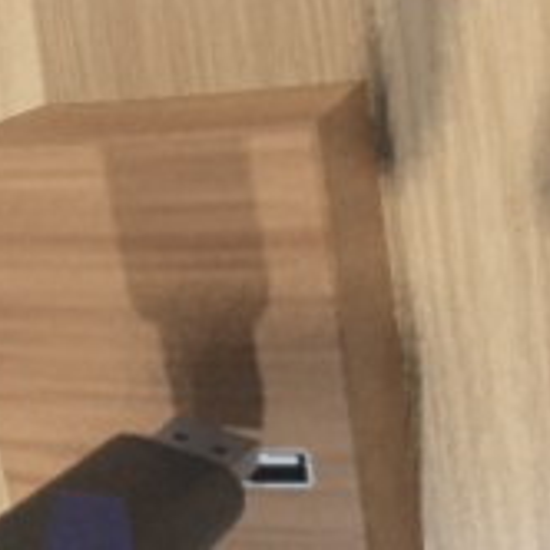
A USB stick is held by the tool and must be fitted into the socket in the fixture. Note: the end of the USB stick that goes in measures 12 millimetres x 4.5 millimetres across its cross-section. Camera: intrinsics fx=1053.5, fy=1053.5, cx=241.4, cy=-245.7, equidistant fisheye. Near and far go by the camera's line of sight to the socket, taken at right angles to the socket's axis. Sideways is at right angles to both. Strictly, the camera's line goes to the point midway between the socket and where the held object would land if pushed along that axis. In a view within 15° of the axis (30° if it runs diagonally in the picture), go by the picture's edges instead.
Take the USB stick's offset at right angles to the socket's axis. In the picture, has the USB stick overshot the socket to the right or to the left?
It has overshot to the left.
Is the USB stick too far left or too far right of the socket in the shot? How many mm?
Left, 7 mm
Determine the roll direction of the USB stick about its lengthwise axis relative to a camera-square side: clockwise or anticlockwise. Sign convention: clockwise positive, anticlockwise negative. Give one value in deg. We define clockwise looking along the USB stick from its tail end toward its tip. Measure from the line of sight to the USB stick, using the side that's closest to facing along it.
-32
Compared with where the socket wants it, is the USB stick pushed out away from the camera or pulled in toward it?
Pulled in
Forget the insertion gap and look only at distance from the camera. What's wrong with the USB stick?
Too close to the camera.
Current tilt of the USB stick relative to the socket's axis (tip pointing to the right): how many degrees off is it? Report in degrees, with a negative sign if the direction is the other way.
7
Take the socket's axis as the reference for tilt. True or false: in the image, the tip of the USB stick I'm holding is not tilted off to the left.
True
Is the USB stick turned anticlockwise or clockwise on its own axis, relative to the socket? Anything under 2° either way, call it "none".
clockwise
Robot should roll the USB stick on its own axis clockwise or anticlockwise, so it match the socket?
anticlockwise
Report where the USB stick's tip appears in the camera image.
[217, 440]
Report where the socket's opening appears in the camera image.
[260, 467]
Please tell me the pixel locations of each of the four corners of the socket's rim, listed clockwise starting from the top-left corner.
[212, 450], [305, 451], [310, 483], [217, 481]
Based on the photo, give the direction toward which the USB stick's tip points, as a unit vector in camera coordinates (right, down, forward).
[0.41, 0.16, 0.90]
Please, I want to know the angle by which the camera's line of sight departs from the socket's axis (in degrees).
35°
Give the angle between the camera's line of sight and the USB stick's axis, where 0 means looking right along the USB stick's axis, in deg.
37°
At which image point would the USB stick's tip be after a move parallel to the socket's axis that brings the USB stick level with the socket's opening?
[222, 433]
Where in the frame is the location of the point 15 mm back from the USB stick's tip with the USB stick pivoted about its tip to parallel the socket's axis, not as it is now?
[176, 496]
